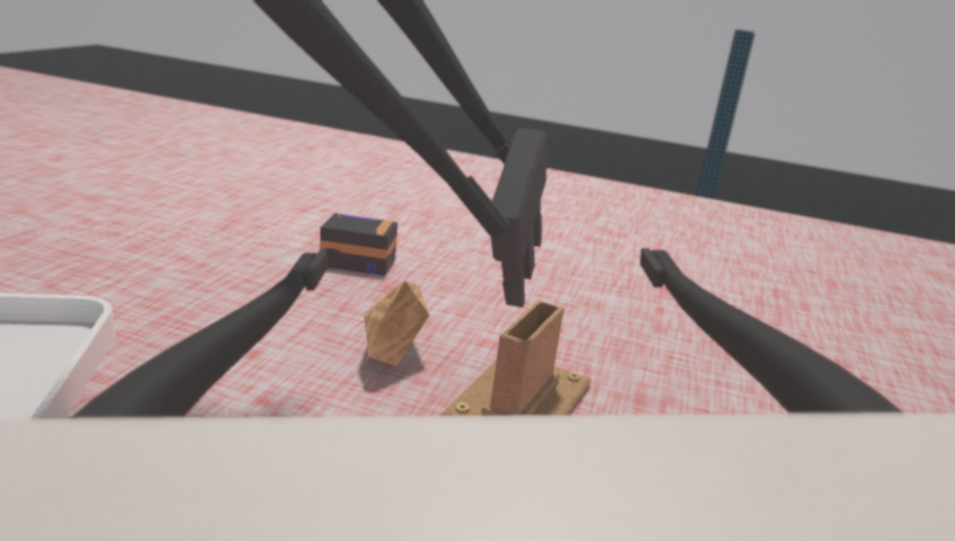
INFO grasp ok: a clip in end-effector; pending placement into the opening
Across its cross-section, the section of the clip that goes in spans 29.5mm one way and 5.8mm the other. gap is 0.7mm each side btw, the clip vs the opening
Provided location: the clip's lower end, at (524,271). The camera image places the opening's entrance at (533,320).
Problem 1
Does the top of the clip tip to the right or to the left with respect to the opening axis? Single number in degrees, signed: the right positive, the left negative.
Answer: -6
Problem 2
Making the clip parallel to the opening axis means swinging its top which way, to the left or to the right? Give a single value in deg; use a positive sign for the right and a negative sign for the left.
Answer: 6
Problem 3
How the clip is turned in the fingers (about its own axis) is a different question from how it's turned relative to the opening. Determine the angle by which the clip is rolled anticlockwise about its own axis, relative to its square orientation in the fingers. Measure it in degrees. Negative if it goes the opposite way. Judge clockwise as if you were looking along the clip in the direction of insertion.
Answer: -1
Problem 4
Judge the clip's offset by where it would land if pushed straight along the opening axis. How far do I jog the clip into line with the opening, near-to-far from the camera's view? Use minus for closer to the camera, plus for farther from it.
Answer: +13 mm
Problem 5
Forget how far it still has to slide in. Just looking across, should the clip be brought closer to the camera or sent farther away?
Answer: farther away
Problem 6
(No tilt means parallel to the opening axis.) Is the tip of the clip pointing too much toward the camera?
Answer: No
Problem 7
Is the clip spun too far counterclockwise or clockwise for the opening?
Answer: Counterclockwise
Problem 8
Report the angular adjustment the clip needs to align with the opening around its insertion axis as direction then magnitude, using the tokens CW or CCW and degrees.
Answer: CW 11
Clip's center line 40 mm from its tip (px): (518,188)
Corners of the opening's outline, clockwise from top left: (505,334), (540,301), (559,307), (525,341)
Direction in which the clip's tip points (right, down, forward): [0.09, 0.57, 0.82]
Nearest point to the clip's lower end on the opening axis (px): (543,259)
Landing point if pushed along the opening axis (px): (515,334)
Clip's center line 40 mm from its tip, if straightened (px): (542,148)
